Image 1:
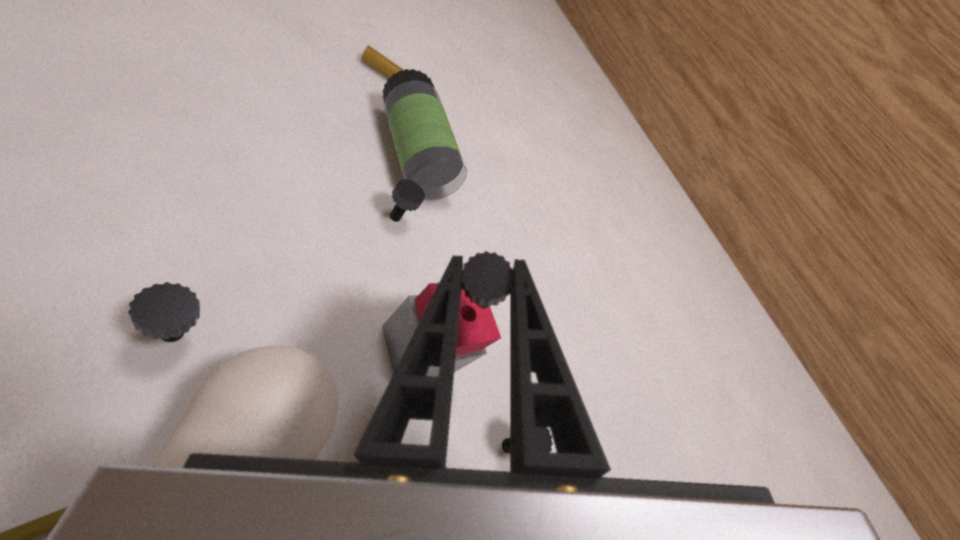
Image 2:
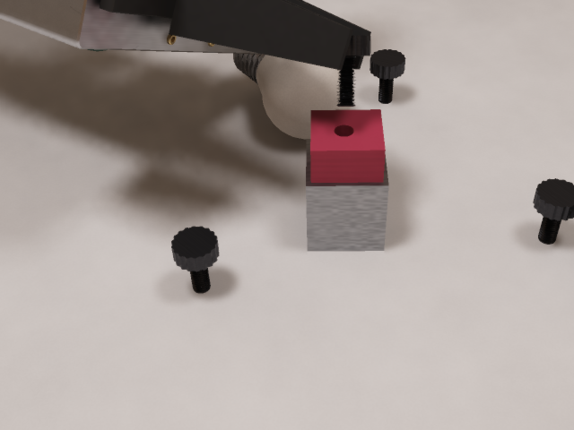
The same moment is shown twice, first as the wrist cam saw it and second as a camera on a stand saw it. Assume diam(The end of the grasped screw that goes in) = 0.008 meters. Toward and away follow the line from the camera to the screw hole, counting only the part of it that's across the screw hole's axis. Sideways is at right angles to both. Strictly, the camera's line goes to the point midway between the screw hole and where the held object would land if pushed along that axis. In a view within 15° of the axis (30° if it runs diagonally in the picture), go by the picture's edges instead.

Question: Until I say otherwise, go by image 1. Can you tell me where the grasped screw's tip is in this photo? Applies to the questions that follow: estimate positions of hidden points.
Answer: (484, 300)

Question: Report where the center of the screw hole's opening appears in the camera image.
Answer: (468, 313)

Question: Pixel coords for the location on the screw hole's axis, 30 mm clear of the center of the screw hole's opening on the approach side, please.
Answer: (506, 283)

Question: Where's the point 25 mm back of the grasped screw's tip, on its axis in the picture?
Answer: (487, 278)

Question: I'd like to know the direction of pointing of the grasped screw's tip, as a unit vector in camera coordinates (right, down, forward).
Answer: [-0.03, 0.40, 0.92]

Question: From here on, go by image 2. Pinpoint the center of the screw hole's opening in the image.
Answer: (344, 130)

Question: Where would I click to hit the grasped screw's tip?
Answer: (346, 106)

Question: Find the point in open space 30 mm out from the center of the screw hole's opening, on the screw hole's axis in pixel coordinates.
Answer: (345, 68)

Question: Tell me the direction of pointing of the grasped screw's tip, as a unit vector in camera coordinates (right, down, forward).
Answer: [0.01, 0.98, 0.18]

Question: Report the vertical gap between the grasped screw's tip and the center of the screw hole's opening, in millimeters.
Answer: 12.8 mm

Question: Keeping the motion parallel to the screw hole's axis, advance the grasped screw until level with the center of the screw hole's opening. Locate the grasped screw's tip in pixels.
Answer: (345, 131)

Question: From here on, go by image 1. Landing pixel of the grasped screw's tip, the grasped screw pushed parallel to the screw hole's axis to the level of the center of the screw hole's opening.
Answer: (469, 311)

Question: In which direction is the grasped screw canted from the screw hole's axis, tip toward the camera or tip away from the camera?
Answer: Away

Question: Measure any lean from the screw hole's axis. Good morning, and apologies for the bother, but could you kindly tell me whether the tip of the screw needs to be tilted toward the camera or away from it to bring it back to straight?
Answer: Toward
